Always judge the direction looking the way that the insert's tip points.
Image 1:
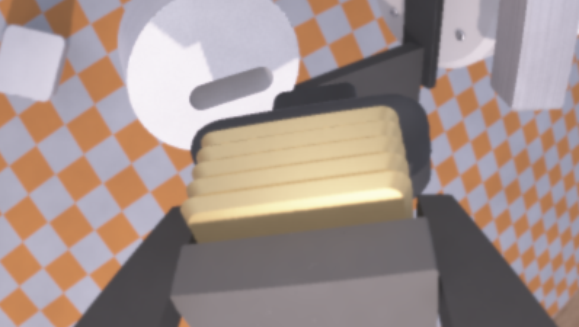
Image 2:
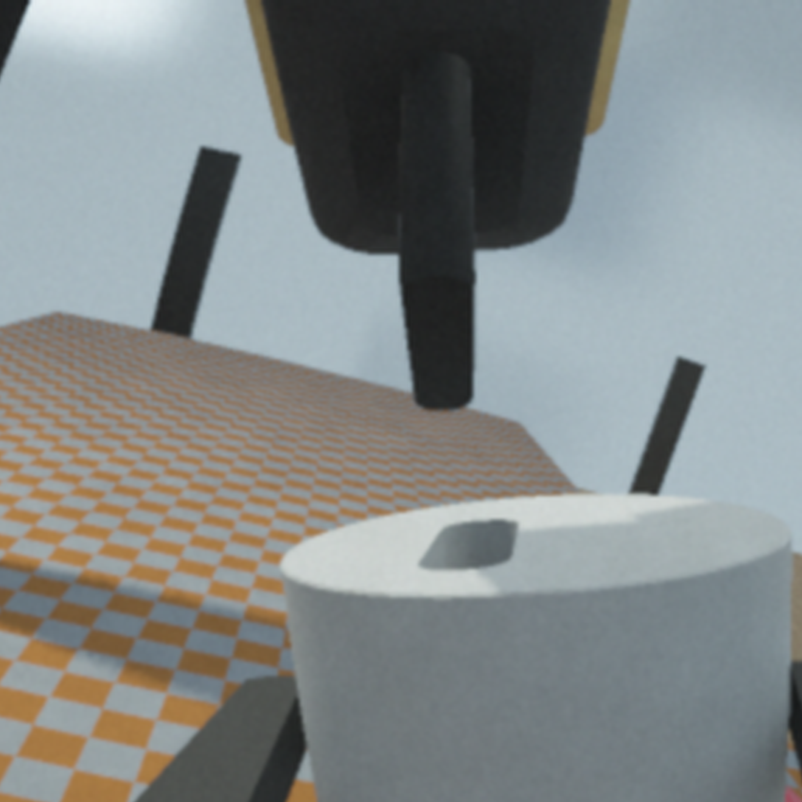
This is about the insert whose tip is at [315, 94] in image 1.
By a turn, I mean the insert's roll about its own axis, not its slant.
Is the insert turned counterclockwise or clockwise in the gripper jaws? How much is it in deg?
Counterclockwise, 7°
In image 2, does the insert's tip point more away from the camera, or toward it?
Toward
